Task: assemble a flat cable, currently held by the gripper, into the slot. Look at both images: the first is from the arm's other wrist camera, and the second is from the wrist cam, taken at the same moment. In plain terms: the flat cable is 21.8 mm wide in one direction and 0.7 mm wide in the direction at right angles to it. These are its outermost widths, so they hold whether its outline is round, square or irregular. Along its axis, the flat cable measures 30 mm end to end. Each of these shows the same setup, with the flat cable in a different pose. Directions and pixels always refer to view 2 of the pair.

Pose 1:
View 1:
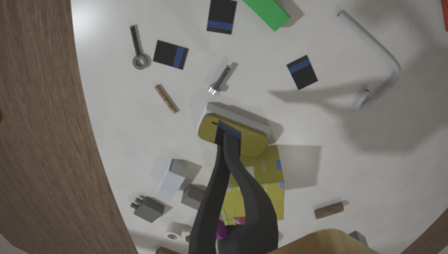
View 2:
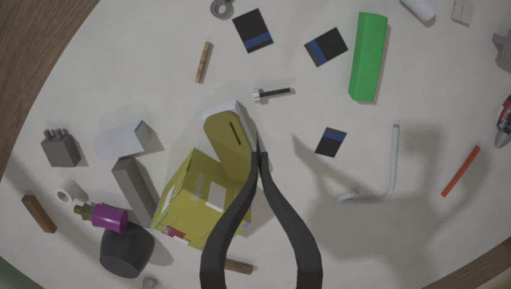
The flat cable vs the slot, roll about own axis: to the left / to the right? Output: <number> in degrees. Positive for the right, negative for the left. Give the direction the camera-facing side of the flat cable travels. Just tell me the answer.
9.0
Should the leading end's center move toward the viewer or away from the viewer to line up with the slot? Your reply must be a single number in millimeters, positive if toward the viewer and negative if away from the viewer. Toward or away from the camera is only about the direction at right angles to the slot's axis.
-10
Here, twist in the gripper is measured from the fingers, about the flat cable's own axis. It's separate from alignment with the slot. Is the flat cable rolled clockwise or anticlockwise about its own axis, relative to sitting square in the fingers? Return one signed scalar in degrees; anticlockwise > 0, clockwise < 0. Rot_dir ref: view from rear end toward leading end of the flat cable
10.2
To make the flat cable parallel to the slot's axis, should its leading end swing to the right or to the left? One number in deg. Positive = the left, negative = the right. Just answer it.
1.0
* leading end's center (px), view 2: (260, 145)
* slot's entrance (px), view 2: (235, 134)

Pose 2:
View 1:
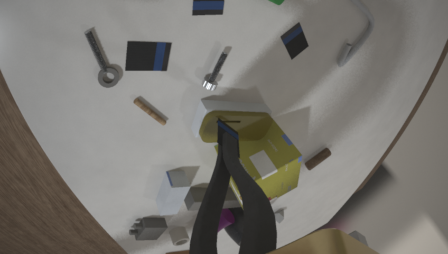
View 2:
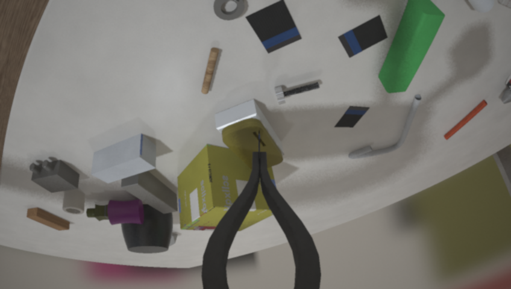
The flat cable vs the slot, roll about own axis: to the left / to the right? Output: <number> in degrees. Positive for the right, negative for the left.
23.0
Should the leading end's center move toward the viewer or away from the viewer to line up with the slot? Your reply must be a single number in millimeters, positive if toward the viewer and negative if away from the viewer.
-2
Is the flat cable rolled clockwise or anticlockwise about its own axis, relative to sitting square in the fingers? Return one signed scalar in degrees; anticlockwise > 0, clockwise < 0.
0.0
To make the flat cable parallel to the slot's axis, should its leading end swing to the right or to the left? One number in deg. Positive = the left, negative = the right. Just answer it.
6.1
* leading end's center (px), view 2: (259, 143)
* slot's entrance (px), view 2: (259, 139)
